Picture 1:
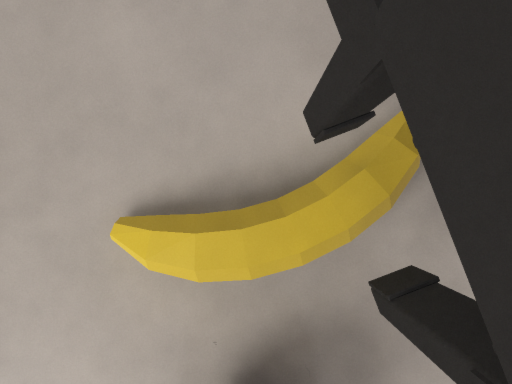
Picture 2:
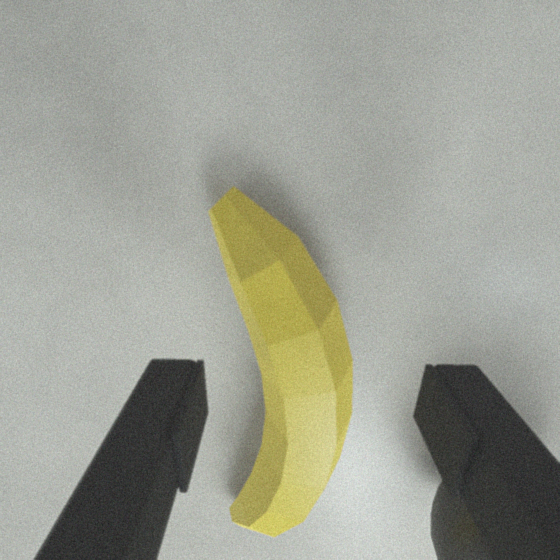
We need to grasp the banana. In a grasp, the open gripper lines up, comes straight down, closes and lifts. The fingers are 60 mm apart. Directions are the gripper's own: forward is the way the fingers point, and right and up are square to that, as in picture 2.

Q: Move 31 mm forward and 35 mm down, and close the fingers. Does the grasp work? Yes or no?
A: Yes

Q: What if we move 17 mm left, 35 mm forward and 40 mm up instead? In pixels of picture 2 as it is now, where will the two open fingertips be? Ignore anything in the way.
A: (169, 217) and (350, 221)

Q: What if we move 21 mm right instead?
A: (281, 387) and (492, 391)

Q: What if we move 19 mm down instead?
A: (211, 434) and (406, 437)

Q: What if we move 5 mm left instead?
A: (187, 385) and (399, 390)
